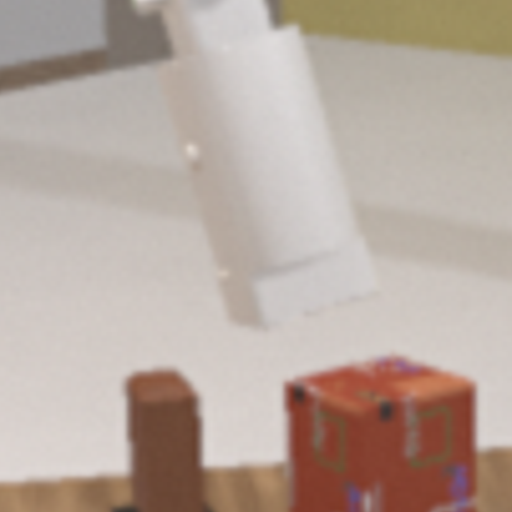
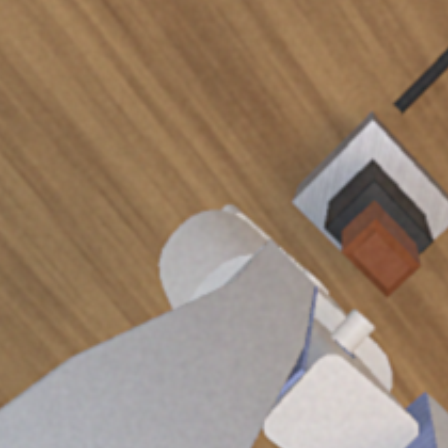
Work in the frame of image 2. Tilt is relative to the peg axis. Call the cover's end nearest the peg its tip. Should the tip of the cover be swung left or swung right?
It should be swung right.
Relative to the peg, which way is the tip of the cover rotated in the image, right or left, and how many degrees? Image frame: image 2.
Left, 17 degrees
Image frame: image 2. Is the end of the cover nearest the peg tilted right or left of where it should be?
left
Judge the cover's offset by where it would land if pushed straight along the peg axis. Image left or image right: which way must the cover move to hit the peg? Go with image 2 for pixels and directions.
Image right
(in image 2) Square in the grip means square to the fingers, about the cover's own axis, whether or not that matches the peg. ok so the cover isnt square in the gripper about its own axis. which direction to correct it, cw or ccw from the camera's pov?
cw
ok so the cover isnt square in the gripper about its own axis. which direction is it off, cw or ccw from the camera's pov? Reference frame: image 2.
ccw
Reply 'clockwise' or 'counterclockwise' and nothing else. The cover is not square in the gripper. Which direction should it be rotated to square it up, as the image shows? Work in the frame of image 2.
clockwise
